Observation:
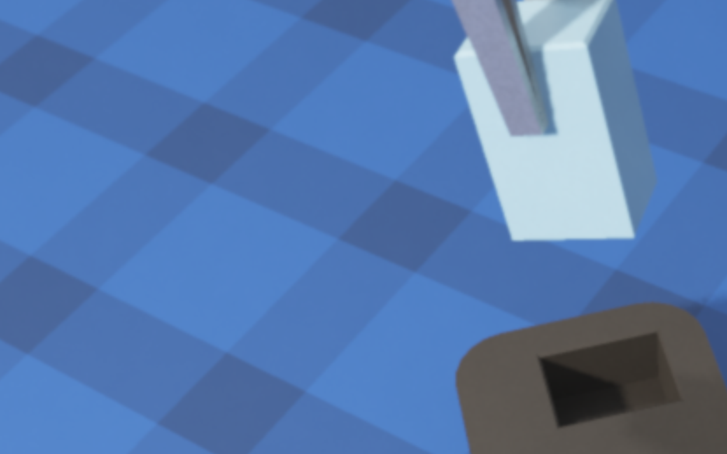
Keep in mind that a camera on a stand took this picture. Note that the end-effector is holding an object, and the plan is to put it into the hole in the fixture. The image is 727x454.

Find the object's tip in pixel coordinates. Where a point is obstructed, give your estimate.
(586, 213)
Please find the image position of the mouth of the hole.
(609, 376)
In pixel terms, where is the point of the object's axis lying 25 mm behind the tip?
(542, 53)
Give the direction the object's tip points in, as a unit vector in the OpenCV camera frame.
[0.24, 0.72, 0.65]
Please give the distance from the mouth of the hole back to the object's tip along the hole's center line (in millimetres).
30.8 mm
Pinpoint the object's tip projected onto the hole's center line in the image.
(598, 234)
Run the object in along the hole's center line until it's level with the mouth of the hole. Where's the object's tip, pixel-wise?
(598, 356)
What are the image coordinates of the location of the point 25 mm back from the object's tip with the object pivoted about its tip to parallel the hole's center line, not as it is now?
(574, 68)
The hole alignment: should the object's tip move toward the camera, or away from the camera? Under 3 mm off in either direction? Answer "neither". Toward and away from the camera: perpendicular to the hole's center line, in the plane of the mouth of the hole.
toward
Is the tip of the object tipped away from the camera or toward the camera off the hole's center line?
toward
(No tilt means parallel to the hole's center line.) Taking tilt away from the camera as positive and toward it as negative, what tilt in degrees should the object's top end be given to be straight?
-11°
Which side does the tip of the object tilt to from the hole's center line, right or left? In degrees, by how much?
right, 9°
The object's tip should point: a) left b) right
a
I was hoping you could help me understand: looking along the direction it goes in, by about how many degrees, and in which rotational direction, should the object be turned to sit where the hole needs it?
28° counterclockwise
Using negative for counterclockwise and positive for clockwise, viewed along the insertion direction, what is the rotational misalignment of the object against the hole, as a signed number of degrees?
+28°
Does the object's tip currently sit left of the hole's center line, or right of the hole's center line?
left
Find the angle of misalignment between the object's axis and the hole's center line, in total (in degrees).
14°
